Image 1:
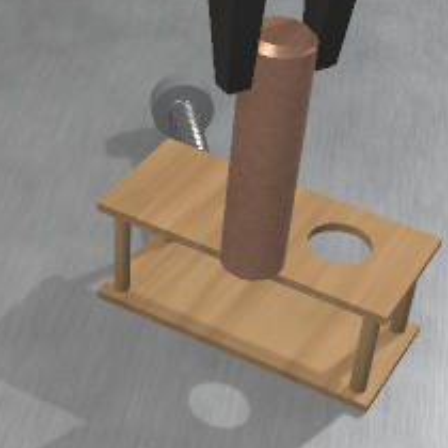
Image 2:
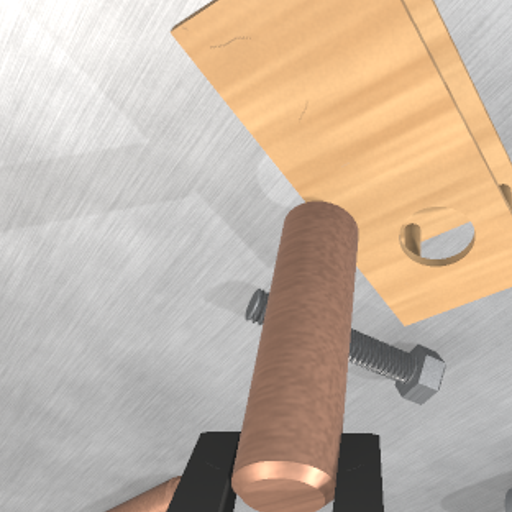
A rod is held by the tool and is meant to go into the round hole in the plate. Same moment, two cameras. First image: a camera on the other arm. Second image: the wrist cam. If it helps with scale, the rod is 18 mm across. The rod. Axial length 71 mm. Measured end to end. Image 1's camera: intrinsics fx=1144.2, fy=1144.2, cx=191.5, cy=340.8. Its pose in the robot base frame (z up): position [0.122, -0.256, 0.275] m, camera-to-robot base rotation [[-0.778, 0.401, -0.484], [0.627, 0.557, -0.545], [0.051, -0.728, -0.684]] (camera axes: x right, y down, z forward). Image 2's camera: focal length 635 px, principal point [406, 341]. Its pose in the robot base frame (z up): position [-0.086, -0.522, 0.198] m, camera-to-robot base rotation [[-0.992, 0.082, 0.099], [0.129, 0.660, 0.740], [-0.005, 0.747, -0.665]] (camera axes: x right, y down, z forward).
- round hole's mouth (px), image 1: [339, 243]
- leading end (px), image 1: [251, 264]
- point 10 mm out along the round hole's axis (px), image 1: [344, 214]
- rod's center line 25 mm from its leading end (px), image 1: [260, 191]
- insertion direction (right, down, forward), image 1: [-0.05, 0.73, 0.68]
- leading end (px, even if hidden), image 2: [321, 226]
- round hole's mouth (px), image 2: [437, 237]
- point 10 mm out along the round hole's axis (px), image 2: [438, 265]
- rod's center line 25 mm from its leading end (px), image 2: [311, 300]
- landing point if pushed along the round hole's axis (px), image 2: [322, 225]
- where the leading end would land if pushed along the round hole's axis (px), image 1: [251, 265]

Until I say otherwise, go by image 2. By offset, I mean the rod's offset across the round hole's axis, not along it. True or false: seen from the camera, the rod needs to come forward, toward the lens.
False

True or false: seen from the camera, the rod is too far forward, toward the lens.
True

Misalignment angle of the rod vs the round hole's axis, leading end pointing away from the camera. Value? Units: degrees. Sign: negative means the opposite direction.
-1.0

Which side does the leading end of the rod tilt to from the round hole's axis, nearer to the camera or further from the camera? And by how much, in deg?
1.0° nearer

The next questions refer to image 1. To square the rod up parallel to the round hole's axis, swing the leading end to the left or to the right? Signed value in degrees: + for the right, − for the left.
0.7

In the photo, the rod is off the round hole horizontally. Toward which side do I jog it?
The right side

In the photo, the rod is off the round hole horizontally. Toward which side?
The left side
